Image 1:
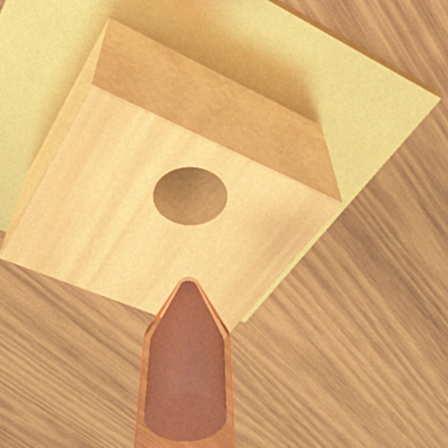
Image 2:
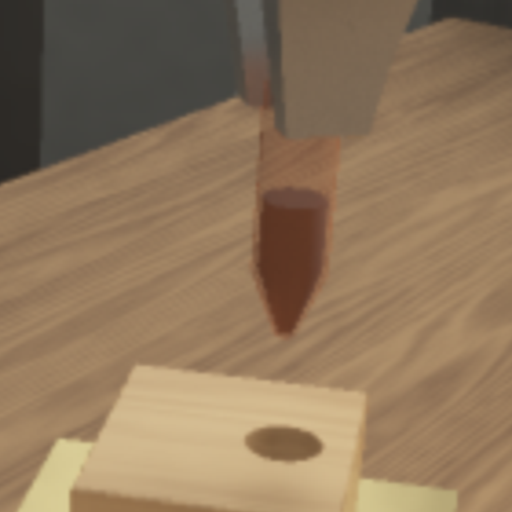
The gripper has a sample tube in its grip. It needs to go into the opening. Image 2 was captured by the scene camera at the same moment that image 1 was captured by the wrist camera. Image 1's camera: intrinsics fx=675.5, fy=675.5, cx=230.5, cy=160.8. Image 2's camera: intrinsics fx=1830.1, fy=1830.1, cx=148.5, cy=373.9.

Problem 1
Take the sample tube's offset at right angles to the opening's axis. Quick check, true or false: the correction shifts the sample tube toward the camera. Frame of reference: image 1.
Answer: True
